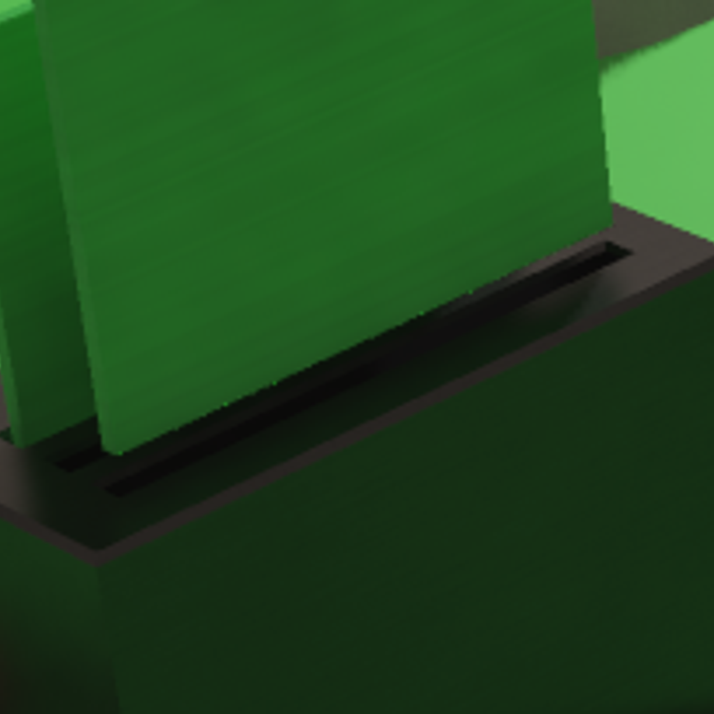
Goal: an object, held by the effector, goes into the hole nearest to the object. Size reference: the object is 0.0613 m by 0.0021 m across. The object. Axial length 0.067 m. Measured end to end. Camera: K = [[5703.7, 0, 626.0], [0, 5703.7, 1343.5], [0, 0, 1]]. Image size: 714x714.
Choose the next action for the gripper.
It's lined up and straight, so slide it straight in.
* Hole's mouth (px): (370, 364)
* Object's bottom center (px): (365, 335)
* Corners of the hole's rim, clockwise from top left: (99, 482), (604, 243), (626, 253), (121, 493)
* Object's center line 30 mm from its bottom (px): (328, 40)
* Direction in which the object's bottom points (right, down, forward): [0.09, 0.80, 0.59]
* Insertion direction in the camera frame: [0.10, 0.80, 0.59]
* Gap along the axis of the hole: 3 mm
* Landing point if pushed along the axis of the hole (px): (369, 362)
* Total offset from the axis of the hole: 0 mm
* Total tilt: 1°
